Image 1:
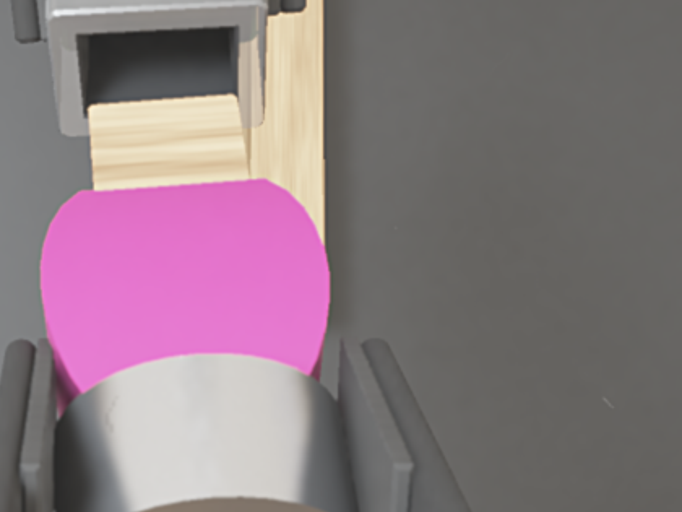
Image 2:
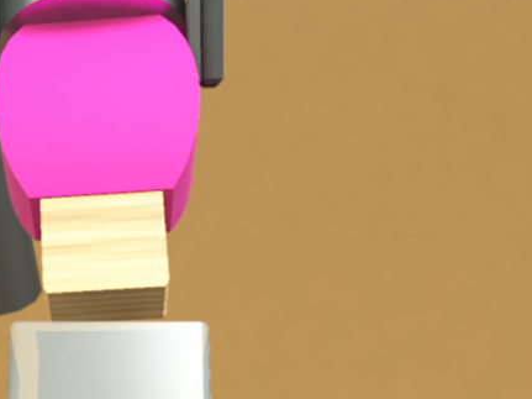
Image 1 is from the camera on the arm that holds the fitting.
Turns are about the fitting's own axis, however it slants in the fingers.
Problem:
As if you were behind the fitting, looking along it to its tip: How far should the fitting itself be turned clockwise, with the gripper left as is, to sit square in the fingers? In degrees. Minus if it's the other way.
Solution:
2

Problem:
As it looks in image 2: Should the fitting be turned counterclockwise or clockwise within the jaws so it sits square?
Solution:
counterclockwise

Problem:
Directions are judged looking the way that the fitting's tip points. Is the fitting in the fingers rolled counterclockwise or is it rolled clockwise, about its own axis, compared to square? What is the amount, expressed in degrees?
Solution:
counterclockwise, 2°
